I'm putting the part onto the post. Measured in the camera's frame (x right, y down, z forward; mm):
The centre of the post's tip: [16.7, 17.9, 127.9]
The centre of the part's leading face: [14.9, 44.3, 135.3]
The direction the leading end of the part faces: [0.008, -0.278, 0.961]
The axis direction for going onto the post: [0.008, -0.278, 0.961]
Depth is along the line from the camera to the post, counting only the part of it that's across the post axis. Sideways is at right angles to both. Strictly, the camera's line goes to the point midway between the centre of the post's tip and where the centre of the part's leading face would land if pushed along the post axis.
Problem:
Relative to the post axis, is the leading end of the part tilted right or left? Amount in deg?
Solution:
0.0°
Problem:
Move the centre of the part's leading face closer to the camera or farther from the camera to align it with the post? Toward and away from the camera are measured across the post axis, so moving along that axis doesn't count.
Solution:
closer
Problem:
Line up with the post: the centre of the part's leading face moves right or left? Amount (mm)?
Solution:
8 mm right
